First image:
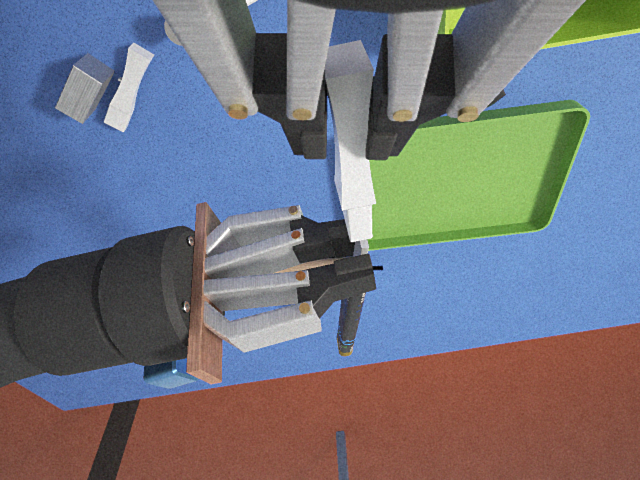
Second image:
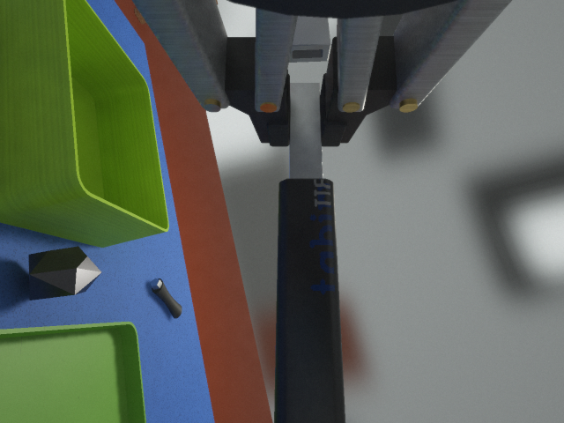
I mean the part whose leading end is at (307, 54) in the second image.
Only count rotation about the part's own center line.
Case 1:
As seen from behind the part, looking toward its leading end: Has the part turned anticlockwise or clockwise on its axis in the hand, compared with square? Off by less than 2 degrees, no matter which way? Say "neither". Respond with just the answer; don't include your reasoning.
anticlockwise
